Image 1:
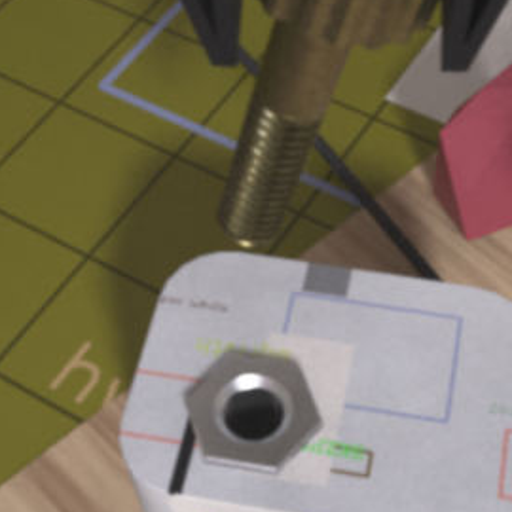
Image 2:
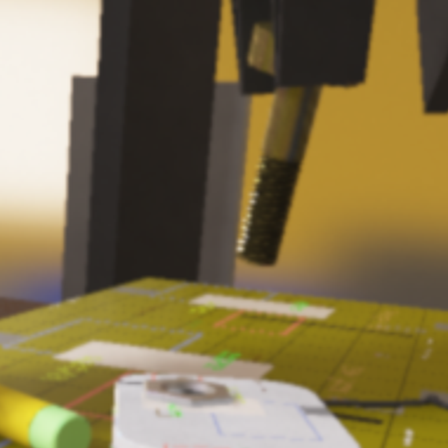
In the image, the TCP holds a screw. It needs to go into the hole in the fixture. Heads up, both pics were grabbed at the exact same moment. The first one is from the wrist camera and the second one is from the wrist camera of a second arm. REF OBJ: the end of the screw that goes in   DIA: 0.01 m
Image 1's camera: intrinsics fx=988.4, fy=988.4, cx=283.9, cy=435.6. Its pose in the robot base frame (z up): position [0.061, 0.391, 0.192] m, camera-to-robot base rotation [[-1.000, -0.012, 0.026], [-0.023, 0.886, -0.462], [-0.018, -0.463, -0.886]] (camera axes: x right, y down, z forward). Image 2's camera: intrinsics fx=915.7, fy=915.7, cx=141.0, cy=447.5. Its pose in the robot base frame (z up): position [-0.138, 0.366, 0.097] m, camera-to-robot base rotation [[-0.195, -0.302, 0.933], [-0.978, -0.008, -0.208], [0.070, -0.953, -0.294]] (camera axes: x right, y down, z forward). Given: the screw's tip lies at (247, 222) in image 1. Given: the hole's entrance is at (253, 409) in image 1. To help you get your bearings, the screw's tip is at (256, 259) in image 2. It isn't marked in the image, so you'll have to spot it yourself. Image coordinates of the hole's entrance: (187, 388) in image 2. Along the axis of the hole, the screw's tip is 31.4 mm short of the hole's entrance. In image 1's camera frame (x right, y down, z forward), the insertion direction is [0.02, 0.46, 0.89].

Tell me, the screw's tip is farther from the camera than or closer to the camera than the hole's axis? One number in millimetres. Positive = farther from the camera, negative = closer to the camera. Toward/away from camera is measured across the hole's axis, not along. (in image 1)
14
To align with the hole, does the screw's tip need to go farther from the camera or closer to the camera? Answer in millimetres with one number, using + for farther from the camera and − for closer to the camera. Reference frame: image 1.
-14
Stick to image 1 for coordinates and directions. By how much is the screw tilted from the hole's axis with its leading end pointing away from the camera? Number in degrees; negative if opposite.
-1
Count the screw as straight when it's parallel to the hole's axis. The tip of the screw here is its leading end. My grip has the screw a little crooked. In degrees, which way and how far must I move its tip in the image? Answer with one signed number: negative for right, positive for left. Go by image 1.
-16°
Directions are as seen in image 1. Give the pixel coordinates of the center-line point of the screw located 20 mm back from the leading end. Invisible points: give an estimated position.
(282, 120)
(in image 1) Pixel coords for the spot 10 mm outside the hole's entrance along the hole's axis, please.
(250, 378)
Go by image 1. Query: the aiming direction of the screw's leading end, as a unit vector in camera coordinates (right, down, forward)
[-0.26, 0.48, 0.84]
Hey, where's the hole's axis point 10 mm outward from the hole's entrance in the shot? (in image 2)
(191, 347)
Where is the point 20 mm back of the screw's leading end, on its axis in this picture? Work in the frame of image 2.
(277, 174)
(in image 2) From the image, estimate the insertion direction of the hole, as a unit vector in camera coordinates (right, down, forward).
[-0.07, 0.95, 0.29]
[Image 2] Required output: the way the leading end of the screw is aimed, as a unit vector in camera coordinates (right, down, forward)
[-0.17, 0.83, 0.53]
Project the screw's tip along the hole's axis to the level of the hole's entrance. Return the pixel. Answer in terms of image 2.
(242, 389)
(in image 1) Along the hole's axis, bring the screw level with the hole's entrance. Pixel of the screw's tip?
(256, 340)
